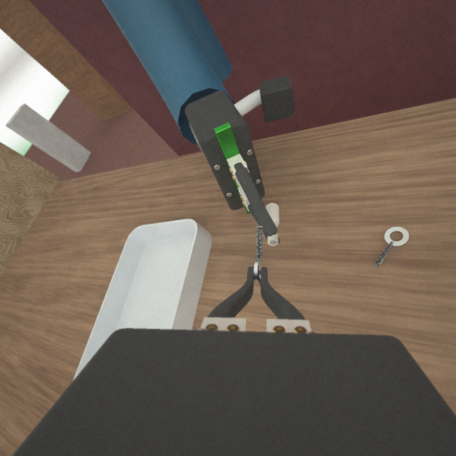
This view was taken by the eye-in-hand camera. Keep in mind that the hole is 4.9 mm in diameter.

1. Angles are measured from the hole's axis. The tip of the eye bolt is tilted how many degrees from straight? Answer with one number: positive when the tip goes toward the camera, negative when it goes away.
+24°
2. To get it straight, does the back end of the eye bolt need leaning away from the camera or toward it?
Toward the camera
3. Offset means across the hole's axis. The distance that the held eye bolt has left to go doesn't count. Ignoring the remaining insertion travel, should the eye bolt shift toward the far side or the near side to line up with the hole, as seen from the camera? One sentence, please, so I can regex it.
It should shift toward the far side.
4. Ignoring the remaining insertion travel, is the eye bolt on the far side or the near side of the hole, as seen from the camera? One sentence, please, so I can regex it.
It is on the near side.
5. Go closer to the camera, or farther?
Farther.
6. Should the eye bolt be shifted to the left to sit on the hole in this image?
No
